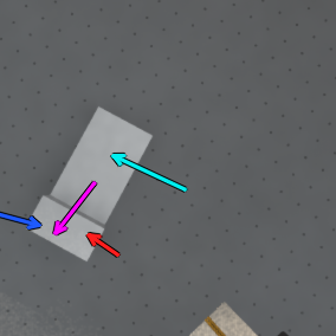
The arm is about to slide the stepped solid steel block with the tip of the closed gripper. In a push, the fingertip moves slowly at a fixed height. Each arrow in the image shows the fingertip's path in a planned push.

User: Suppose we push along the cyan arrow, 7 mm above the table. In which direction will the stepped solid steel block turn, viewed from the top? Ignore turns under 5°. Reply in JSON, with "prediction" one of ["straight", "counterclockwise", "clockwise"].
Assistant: {"prediction": "counterclockwise"}
